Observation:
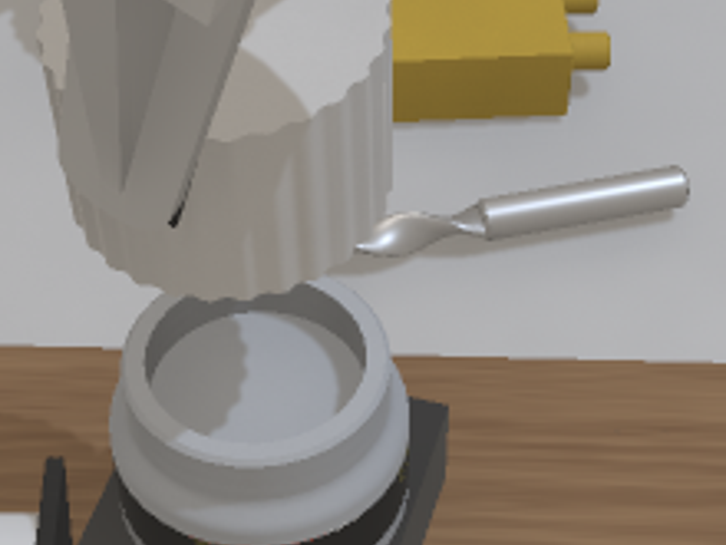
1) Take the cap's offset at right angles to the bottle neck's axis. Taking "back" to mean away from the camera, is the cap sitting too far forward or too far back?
too far back

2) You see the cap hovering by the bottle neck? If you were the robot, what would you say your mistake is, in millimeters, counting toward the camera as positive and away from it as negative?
-6 mm

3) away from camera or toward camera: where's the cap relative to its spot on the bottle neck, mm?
away from camera, 6 mm

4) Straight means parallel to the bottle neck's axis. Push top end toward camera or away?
away

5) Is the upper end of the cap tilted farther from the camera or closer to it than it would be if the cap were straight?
closer

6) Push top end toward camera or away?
away

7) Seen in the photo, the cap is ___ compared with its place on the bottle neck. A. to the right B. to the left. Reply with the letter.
B

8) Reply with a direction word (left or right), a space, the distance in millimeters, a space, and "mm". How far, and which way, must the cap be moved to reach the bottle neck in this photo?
right 2 mm
